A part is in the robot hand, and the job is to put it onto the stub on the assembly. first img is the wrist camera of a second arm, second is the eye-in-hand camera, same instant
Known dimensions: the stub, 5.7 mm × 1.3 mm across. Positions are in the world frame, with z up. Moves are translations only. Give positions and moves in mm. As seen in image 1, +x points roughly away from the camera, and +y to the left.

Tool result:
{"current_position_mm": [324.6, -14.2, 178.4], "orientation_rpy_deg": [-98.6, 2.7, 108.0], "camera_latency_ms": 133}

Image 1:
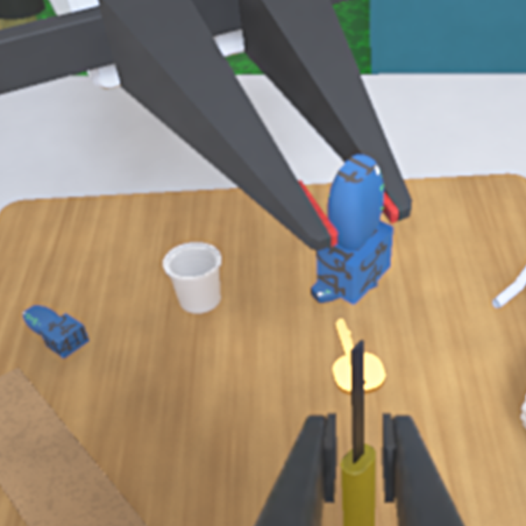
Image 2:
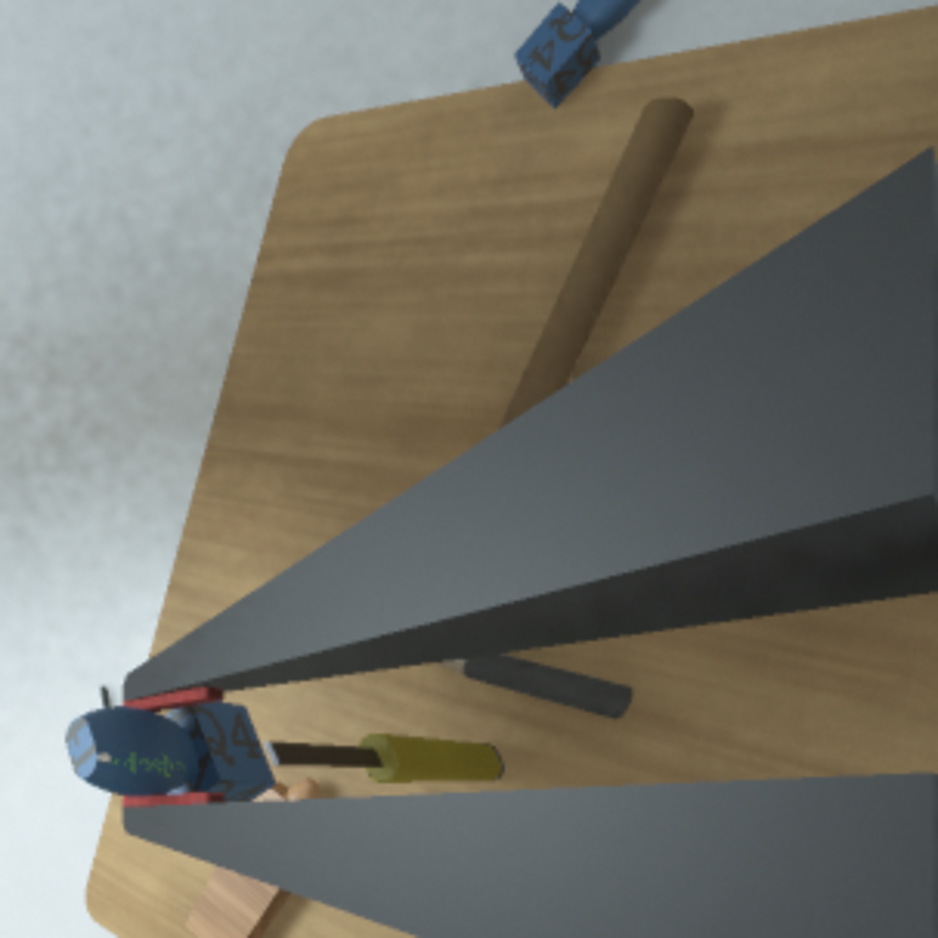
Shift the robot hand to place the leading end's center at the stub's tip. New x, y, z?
[318.9, -13.9, 158.0]

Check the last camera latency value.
133 ms
